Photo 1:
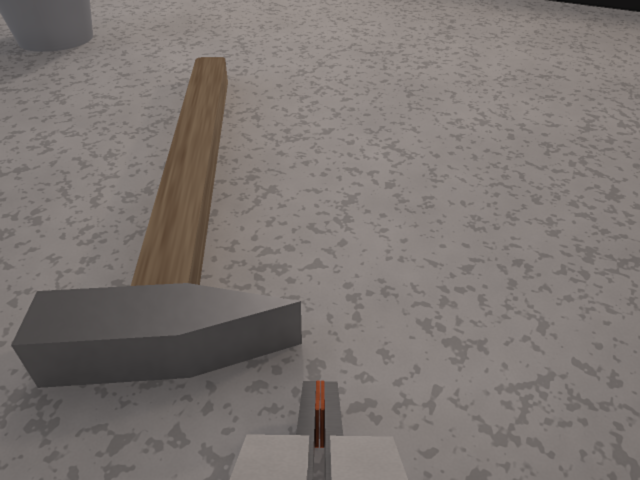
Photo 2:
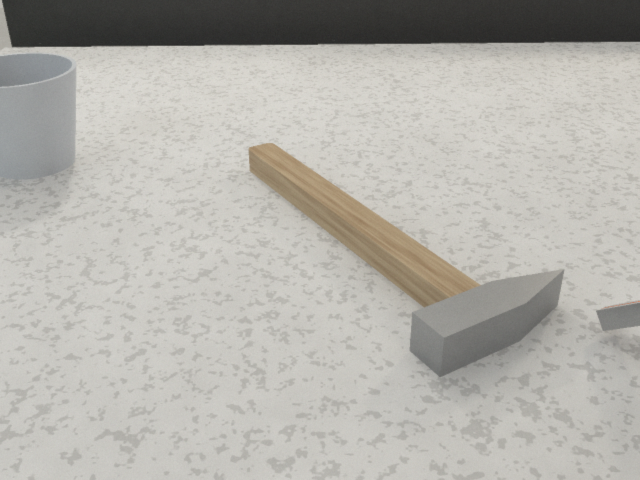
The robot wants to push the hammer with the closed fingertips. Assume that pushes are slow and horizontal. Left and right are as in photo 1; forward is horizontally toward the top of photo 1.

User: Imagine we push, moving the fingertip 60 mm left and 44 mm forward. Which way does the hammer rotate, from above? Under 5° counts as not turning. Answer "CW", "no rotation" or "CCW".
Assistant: CCW
